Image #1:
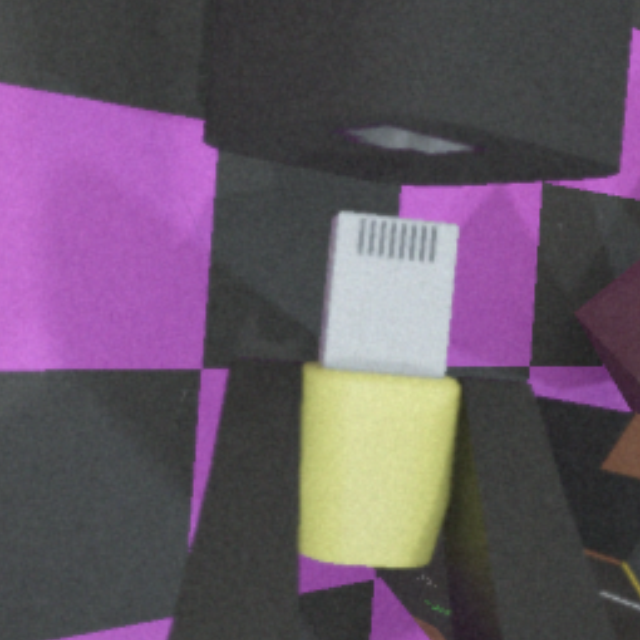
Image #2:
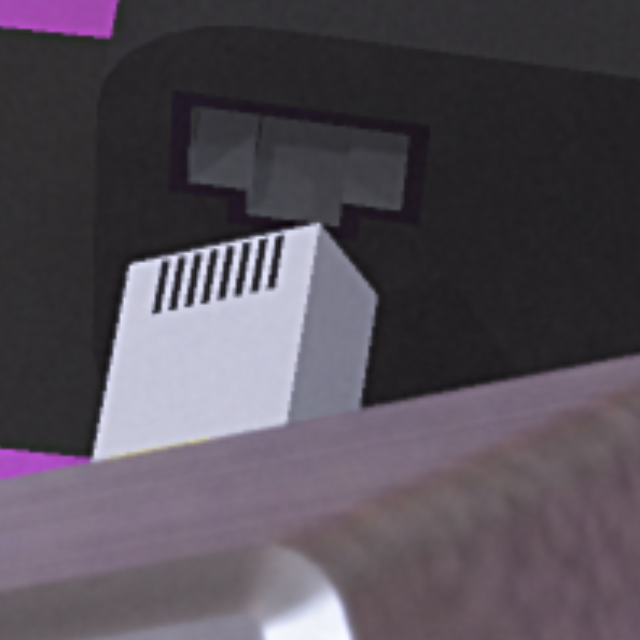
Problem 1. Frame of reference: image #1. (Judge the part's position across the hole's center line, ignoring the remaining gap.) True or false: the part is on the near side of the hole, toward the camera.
True
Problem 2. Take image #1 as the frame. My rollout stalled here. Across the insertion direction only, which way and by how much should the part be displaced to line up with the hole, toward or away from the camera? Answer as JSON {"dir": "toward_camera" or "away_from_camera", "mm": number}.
{"dir": "away_from_camera", "mm": 0.9}
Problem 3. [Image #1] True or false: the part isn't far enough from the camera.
True
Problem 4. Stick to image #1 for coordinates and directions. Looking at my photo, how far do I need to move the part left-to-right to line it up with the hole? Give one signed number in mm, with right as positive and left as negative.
+0.9 mm
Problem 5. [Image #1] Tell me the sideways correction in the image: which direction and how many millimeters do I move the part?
Right, 0.9 mm
